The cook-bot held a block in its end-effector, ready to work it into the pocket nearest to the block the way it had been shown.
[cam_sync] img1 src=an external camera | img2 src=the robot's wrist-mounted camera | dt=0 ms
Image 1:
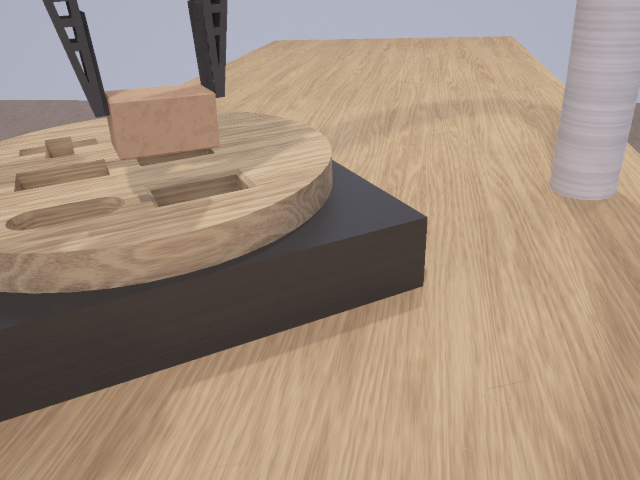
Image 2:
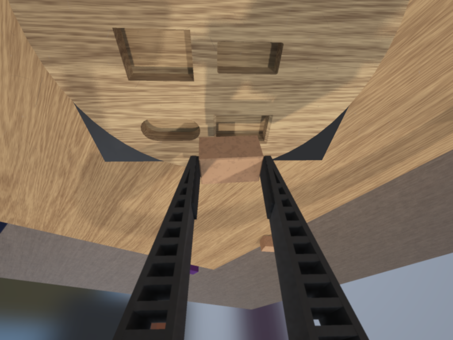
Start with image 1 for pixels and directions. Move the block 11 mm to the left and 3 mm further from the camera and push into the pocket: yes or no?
No. That move goes the wrong way. Tilt the block's rear end 2.2 deg to the left, pivoting on its leading end. Move the block 11 mm to the right and 3 mm further from the camera. Then guide it straight in.
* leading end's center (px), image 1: [165, 146]
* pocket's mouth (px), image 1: [200, 186]
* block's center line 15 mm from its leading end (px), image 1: [160, 109]
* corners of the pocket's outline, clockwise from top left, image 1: [149, 186], [235, 170], [252, 186], [159, 205]
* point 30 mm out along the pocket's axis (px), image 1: [189, 118]
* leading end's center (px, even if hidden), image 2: [228, 148]
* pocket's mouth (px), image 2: [241, 130]
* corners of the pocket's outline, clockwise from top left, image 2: [216, 116], [270, 117], [264, 142], [216, 142]
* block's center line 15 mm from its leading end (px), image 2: [229, 163]
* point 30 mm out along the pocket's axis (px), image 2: [245, 156]
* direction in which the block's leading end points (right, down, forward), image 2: [-0.08, -0.72, 0.68]
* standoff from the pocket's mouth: 20 mm
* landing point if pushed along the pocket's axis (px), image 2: [226, 131]
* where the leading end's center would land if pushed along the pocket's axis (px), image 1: [174, 192]
